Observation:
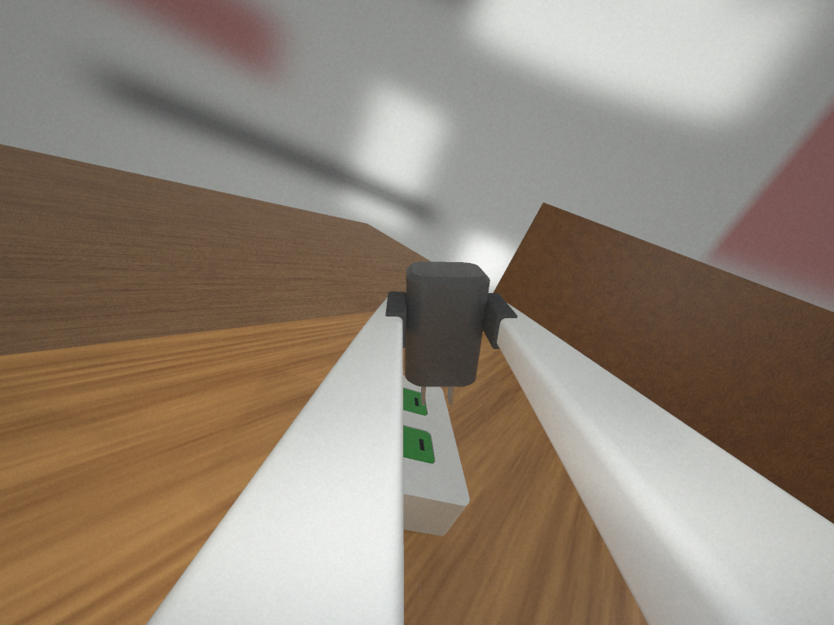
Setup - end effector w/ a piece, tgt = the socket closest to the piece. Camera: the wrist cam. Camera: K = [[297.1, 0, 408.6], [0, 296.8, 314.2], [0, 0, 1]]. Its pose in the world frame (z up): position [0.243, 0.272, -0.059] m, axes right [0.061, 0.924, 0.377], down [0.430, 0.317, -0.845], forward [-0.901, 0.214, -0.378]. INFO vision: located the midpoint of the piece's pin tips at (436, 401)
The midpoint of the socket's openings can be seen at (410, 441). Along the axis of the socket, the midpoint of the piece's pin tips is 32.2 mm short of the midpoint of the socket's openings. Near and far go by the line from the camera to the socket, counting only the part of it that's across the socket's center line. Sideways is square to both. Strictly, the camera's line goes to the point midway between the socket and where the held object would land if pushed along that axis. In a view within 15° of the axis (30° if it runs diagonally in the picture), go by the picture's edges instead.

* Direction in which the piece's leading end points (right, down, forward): [-0.02, 0.91, 0.41]
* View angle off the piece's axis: 50°
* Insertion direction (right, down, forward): [-0.38, 0.85, 0.38]
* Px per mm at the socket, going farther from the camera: 1.4
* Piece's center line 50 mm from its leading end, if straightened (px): (487, 309)
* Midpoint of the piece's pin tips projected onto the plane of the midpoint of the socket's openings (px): (410, 447)
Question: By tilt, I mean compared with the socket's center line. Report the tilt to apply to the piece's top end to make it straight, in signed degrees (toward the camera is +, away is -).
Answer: -9°
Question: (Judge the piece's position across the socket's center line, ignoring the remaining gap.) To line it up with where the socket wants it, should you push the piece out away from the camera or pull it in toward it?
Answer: Push out
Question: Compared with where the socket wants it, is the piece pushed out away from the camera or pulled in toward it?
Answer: Pulled in
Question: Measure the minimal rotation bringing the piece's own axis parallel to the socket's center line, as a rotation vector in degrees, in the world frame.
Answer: [-21, 1, 0]
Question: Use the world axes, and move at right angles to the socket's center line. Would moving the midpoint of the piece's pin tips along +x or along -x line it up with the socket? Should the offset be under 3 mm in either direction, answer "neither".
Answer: -x
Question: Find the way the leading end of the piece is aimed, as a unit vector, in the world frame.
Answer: [0.02, 0.35, -0.94]
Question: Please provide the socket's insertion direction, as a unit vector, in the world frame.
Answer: [0.00, 0.00, -1.00]
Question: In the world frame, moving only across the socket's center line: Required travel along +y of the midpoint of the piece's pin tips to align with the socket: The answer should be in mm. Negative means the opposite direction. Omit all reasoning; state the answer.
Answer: 0
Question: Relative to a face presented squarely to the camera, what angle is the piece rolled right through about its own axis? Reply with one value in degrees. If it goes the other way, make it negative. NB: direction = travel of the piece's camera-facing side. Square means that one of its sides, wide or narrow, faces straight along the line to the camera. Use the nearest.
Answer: 9
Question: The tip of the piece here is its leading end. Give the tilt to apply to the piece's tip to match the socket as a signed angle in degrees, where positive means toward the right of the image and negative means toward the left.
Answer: -19°
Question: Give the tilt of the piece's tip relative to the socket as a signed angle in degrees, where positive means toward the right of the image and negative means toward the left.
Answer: +19°
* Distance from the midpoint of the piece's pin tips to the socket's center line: 4 mm
